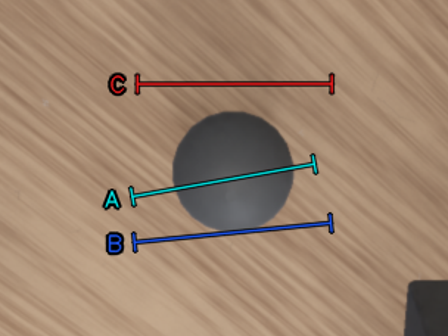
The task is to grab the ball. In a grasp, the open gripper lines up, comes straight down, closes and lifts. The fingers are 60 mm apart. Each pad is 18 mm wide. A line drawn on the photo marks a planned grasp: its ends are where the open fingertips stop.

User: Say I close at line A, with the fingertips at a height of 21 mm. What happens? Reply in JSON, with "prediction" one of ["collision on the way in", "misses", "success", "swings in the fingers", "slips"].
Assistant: {"prediction": "success"}
